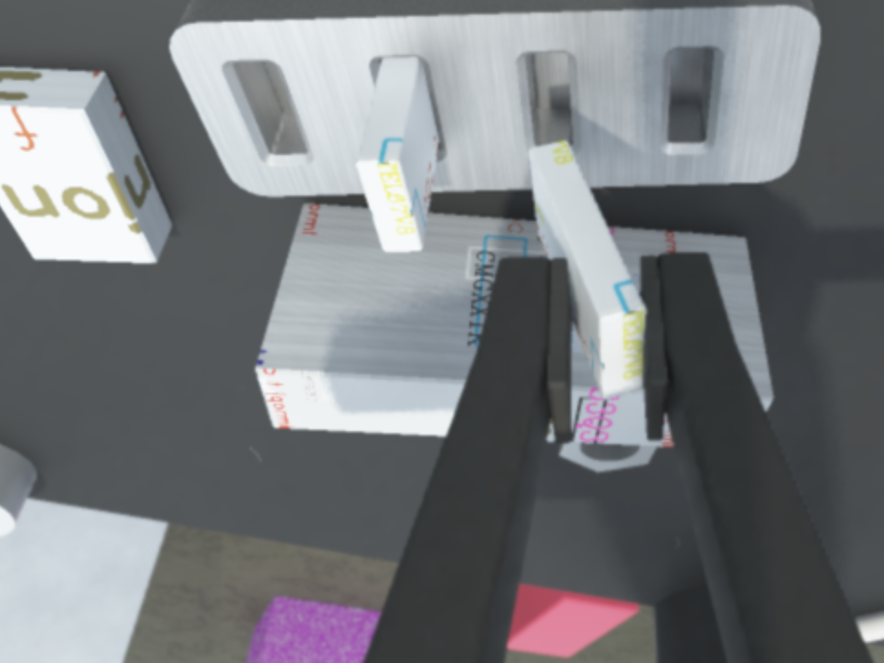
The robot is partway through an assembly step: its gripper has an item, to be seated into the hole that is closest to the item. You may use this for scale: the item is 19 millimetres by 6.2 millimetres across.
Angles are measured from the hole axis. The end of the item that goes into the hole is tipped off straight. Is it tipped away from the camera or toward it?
away
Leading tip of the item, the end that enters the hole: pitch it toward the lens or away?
Toward the lens
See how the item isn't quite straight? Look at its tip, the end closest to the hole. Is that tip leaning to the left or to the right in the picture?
Left
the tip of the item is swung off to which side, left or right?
left
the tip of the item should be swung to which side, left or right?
right
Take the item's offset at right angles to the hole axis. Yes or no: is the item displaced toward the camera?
No
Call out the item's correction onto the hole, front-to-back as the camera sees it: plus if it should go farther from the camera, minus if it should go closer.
-5.2 mm
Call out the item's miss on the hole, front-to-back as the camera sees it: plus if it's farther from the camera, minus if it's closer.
+5.2 mm
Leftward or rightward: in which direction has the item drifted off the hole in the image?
Rightward
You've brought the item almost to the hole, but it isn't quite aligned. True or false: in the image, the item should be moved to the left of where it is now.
True
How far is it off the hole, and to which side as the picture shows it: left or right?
0.7 mm to the right
